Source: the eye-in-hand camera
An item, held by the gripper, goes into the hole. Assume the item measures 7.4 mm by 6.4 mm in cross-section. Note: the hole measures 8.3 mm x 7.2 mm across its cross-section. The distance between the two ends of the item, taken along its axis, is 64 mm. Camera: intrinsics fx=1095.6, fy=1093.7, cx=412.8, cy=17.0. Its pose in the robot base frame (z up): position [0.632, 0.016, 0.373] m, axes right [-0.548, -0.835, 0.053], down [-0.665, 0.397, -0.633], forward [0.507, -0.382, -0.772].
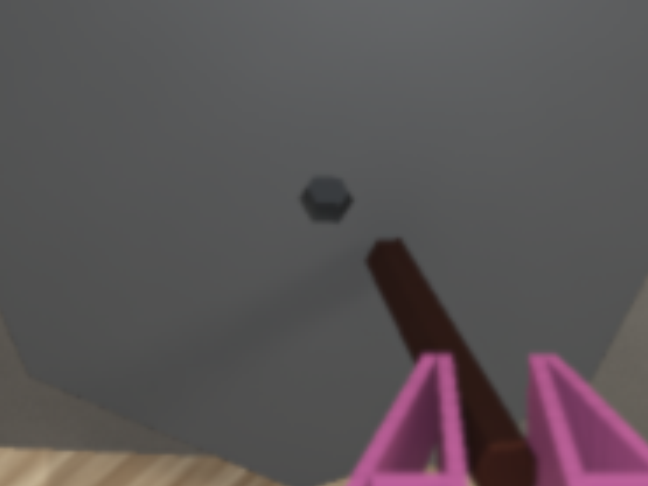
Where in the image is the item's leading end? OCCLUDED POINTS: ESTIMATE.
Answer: (388, 258)

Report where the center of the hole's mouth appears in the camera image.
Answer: (326, 199)

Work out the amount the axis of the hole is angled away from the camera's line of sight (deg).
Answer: 19

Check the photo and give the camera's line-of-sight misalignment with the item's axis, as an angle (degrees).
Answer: 21

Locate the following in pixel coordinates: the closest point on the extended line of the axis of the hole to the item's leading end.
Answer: (325, 203)

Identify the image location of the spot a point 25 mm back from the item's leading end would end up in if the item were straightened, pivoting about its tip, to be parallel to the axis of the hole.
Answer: (386, 331)

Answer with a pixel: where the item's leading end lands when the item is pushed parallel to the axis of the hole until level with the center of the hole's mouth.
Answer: (388, 254)

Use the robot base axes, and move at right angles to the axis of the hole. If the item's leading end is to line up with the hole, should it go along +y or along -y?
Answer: +y

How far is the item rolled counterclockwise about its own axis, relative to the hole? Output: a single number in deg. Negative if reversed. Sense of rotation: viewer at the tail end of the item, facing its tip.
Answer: 3

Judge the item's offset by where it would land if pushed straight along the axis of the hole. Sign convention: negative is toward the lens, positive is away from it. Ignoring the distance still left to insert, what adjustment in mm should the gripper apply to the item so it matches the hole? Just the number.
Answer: -7.7

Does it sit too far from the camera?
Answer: Yes.

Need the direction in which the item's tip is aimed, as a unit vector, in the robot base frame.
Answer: [0.68, -0.25, -0.69]

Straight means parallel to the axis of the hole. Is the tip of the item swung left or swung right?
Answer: It's swung left.

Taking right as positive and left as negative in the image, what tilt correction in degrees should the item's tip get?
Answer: 10°

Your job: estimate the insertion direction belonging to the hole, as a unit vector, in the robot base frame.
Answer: [0.62, -0.43, -0.66]

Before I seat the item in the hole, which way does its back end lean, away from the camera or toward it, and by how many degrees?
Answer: Toward the camera, by 4 degrees.

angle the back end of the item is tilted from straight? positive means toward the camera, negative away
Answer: +4°

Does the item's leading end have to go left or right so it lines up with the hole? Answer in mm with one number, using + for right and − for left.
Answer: -10.2

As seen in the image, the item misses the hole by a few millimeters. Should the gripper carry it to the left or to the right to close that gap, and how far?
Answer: To the left, 10.2 mm
